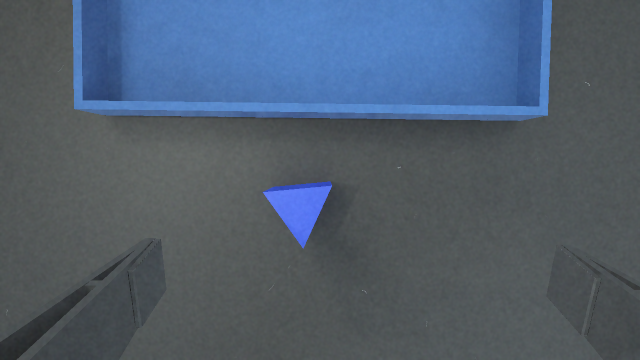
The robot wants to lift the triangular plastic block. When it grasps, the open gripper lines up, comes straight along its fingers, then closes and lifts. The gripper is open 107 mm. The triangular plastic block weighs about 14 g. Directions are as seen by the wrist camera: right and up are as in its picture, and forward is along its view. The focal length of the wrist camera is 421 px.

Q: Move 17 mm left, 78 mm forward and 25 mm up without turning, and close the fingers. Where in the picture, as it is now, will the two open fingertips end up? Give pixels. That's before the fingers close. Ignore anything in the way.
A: (189, 176) and (420, 180)

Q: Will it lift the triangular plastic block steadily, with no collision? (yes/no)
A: yes
